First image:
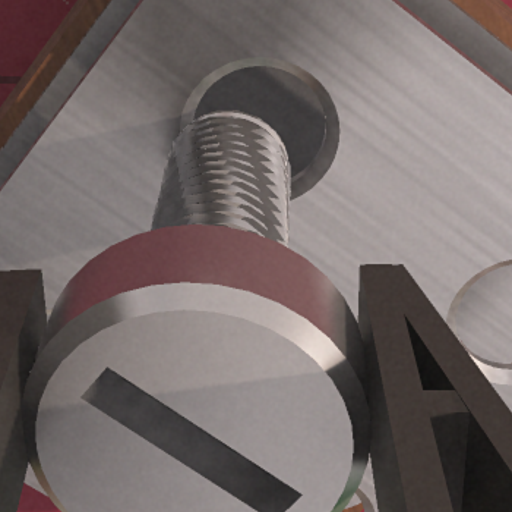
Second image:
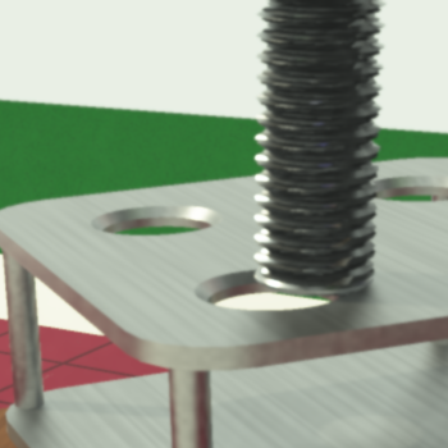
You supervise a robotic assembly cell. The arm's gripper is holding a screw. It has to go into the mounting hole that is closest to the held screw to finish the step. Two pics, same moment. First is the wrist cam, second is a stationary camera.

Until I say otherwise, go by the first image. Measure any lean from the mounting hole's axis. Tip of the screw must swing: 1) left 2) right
1
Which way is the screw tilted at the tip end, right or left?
Right
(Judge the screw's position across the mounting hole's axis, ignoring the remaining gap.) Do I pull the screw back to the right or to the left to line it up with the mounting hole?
right
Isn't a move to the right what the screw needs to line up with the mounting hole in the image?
Yes
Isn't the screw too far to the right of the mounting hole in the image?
No
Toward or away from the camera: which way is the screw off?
Away from the camera
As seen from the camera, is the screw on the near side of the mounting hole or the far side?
far
